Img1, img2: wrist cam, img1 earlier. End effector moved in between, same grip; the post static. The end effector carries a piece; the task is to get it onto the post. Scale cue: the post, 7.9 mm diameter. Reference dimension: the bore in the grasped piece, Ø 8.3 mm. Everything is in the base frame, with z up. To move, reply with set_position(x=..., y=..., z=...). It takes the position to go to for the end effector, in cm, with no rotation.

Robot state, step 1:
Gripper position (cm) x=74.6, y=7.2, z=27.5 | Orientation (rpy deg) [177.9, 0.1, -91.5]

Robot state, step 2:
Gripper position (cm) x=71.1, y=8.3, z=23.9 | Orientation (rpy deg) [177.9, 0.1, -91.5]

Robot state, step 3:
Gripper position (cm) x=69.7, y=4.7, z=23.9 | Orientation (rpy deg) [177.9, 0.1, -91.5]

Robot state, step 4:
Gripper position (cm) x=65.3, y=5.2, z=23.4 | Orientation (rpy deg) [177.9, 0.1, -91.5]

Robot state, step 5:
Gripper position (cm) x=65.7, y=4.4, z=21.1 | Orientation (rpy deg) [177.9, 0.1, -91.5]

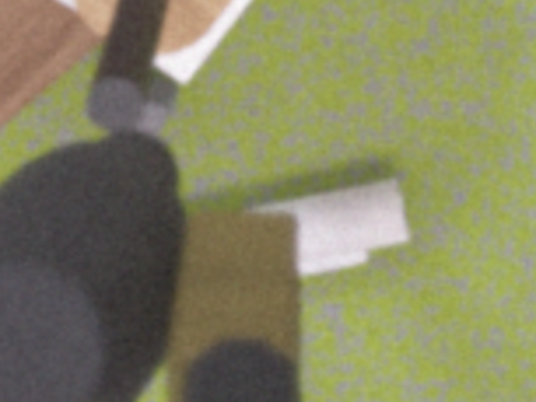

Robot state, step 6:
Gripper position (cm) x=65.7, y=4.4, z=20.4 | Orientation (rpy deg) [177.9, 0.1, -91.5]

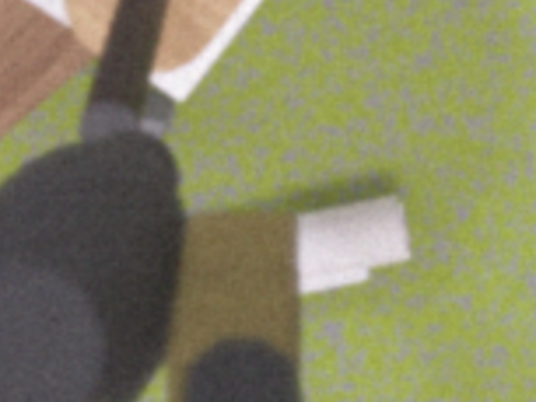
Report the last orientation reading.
[177.9, 0.1, -91.5]
